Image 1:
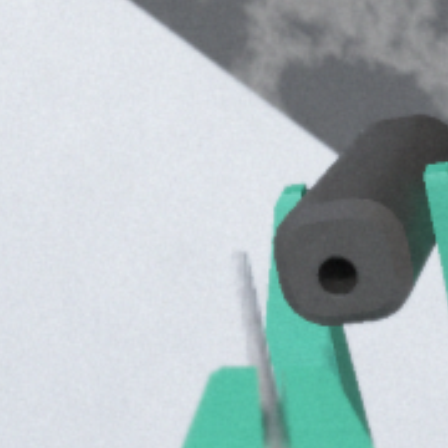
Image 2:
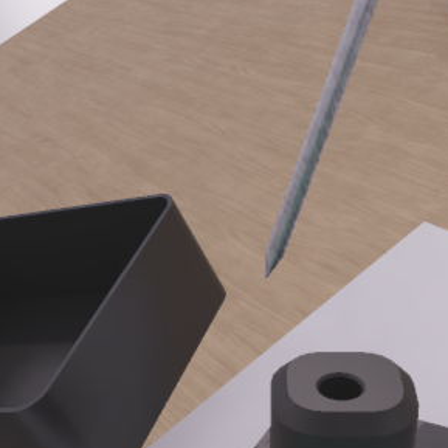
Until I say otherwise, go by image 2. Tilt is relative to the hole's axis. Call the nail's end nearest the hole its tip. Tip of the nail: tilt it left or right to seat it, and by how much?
Right by 18°
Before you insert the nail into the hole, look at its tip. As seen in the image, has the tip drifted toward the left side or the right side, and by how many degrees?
The left side, 18 degrees
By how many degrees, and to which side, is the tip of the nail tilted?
18° to the left
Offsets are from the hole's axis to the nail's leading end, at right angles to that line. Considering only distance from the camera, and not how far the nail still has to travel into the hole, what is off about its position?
It is too far from the camera
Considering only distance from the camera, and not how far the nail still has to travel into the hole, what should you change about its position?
Move it closer to the camera
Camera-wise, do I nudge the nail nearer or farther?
nearer
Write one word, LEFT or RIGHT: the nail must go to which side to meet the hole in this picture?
RIGHT
